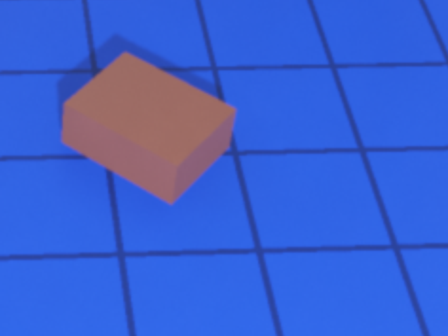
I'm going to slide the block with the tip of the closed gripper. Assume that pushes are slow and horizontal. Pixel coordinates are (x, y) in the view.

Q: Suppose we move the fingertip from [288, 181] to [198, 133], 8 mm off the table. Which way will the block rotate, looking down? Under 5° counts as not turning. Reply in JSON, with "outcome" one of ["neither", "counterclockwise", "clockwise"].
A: {"outcome": "counterclockwise"}
